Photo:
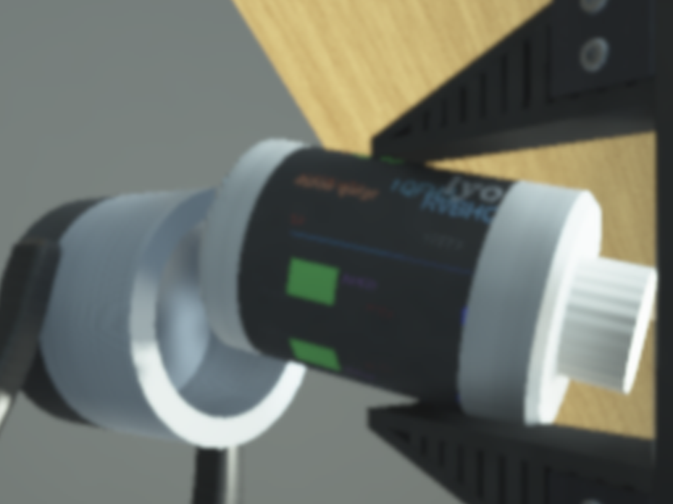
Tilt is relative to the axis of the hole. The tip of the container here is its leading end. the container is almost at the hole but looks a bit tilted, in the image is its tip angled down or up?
its tip is angled up.
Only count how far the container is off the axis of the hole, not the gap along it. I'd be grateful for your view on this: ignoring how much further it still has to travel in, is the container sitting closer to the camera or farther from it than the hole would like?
closer
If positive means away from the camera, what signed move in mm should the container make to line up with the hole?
+5 mm
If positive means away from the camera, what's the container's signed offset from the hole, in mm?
-5 mm
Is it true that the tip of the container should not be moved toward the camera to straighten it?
Yes
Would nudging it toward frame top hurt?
Yes
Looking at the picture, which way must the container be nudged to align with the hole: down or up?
Down
